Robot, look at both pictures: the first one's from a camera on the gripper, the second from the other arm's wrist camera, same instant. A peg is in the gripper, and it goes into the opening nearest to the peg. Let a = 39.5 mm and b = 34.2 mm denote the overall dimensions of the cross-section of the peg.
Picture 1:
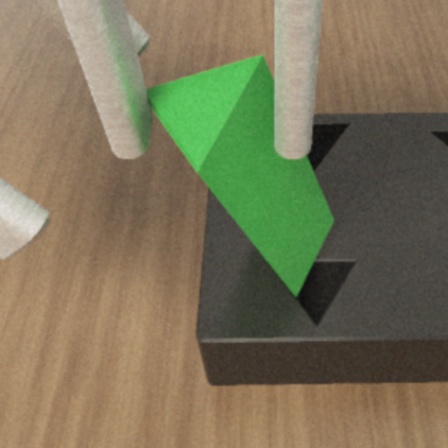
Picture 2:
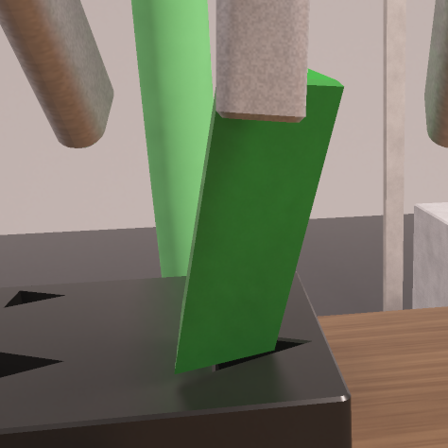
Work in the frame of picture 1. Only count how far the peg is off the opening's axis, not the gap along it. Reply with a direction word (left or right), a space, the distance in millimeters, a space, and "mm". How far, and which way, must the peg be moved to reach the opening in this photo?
right 9.7 mm
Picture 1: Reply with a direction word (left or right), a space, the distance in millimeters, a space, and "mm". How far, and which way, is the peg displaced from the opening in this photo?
left 9.7 mm
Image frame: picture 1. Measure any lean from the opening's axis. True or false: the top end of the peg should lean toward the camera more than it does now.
False
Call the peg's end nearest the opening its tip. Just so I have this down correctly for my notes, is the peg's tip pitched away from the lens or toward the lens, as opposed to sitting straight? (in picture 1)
Away
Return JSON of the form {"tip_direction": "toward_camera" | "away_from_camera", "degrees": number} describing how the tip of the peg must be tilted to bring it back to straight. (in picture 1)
{"tip_direction": "toward_camera", "degrees": 16}
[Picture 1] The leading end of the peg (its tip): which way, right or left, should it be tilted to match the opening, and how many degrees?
Left, 17°
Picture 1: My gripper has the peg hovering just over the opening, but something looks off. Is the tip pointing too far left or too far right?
Too far right.
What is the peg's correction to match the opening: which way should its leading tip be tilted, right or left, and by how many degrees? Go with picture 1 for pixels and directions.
Left, 17 degrees
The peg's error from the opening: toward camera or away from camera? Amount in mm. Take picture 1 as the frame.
Away from camera, 11.7 mm.
